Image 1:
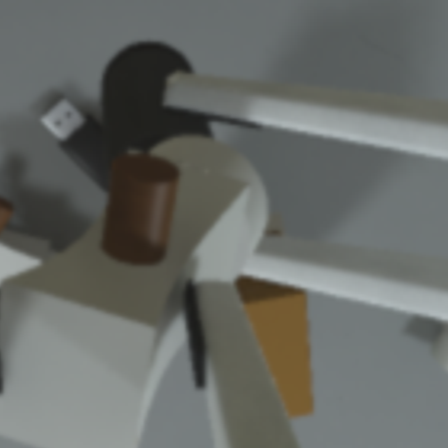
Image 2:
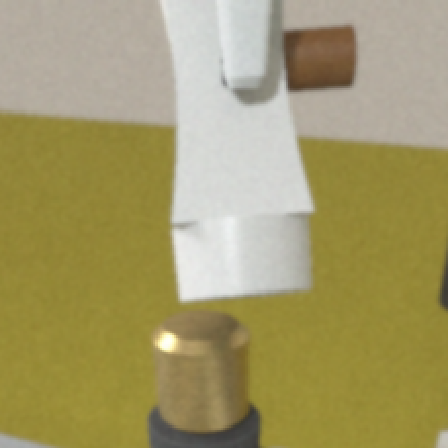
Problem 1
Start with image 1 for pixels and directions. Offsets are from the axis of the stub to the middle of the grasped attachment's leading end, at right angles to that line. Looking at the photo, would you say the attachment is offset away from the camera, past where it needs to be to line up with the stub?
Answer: No
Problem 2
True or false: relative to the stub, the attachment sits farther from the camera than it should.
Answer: False
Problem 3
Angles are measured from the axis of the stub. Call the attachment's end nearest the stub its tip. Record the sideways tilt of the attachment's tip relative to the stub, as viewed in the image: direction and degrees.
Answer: Right, 21°
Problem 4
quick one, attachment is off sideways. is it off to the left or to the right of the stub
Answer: to the right
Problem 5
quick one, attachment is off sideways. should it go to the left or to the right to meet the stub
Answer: to the left
